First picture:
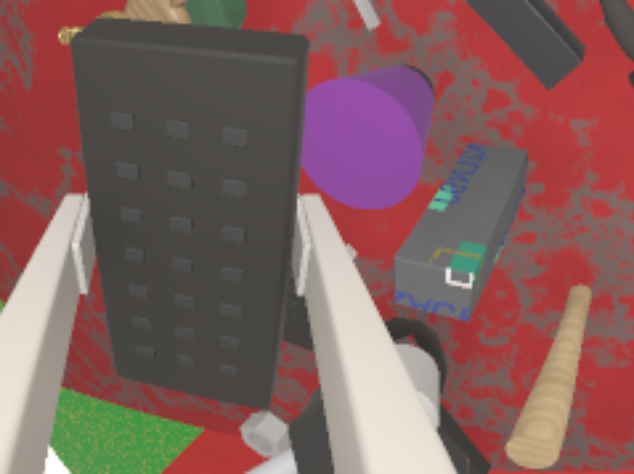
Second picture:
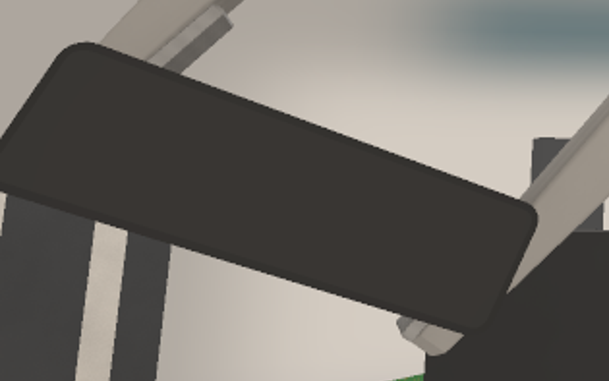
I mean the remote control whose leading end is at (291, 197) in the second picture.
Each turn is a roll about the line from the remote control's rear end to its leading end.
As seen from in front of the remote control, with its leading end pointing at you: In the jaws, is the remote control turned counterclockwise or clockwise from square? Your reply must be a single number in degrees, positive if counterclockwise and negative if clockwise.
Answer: 17

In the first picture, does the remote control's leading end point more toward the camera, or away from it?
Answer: Away

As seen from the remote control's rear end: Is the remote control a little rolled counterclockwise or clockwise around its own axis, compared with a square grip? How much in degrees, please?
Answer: Clockwise, 17°
